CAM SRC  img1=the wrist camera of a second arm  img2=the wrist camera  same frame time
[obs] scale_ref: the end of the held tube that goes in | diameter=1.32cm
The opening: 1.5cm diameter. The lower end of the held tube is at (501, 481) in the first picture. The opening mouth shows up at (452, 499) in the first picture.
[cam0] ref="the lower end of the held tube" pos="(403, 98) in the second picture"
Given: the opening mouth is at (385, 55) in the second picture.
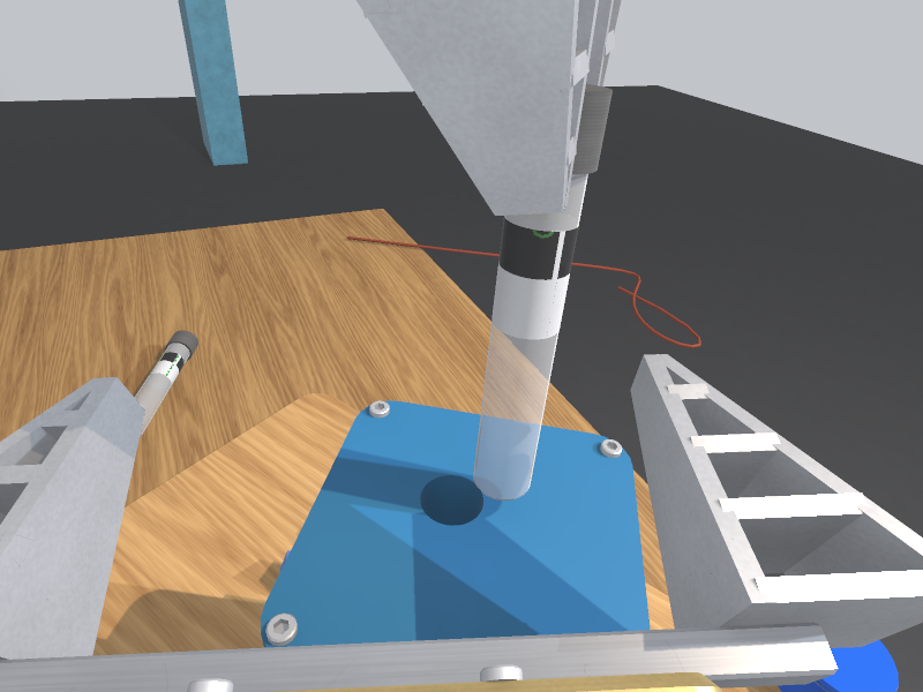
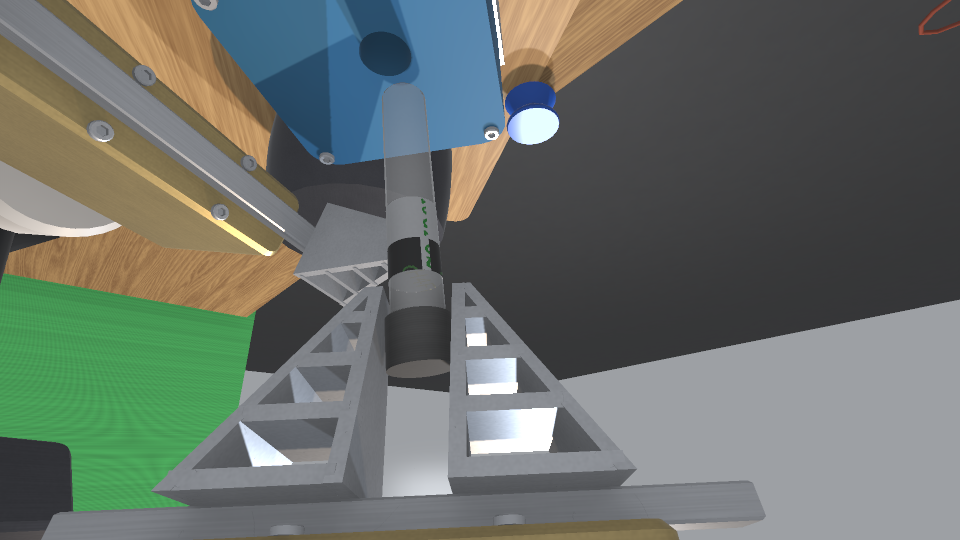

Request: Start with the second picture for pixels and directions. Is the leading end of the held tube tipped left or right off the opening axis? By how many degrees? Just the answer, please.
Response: Left, 4.4°
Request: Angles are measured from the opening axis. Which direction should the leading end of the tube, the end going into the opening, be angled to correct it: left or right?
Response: right
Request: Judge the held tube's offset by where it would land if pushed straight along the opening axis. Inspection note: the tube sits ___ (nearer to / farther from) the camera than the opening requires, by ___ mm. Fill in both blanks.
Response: Farther from, 9.2 mm
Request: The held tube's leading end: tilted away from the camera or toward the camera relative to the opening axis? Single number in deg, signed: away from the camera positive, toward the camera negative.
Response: 2.1
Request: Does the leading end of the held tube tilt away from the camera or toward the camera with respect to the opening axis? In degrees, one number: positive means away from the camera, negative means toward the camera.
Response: 2.1
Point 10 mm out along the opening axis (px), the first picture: (454, 469)
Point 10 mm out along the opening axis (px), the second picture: (383, 79)
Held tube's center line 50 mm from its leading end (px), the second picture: (413, 238)
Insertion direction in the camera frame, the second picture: [-0.04, -0.91, 0.42]
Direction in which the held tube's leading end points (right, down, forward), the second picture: [-0.12, -0.89, 0.43]
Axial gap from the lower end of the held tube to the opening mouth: 6.5 mm
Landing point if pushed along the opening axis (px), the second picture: (404, 83)
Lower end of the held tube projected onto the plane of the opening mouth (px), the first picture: (498, 500)
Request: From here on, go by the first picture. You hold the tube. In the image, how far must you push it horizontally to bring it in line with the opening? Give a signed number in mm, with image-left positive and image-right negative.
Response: +10.9 mm
